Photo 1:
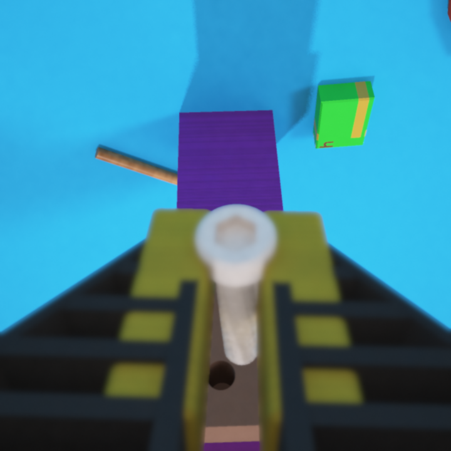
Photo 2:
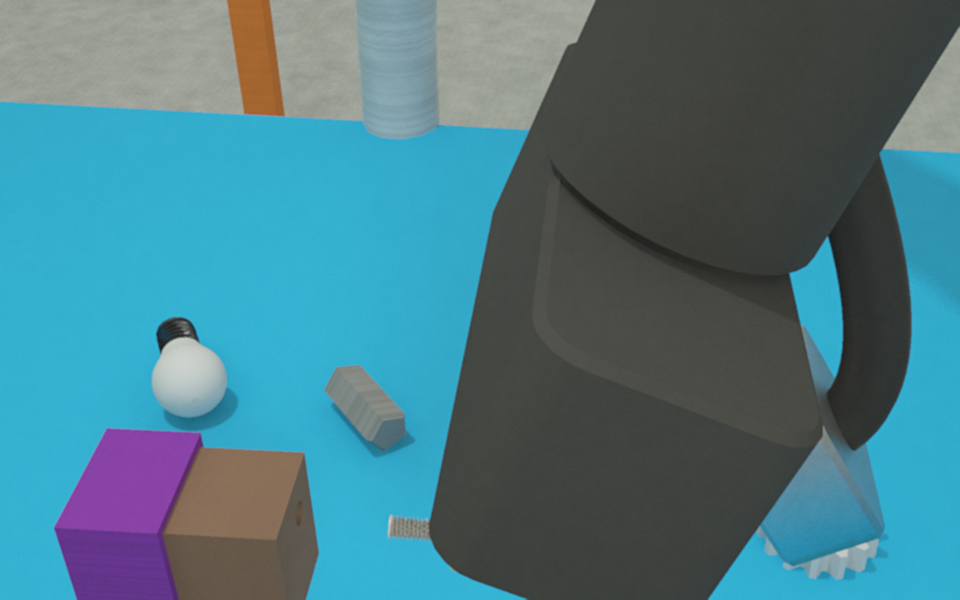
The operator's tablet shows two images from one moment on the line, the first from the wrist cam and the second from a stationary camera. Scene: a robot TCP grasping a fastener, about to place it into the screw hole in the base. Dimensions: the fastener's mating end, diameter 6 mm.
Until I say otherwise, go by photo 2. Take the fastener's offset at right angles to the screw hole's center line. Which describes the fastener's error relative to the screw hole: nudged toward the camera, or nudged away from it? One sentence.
It's nudged toward the camera.
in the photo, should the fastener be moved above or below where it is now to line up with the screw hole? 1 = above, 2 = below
1
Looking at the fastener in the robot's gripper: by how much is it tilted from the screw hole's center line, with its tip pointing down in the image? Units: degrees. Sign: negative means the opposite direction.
-2
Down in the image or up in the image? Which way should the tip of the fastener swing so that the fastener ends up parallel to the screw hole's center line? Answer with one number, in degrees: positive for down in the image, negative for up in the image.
+2
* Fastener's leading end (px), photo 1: (241, 348)
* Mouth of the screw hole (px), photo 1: (220, 375)
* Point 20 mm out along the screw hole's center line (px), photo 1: (218, 348)
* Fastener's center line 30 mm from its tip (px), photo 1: (236, 257)
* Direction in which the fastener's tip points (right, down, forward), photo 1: [0.05, 0.58, 0.81]
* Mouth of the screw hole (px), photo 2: (299, 513)
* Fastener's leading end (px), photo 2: (389, 526)
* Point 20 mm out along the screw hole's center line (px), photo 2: (377, 517)
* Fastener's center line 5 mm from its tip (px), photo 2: (409, 528)
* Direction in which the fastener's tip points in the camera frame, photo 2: [-1.00, -0.09, 0.01]
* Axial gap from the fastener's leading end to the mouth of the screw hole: 0.0236 m
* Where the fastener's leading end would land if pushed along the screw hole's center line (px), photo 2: (295, 521)
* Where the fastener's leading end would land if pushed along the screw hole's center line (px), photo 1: (239, 380)
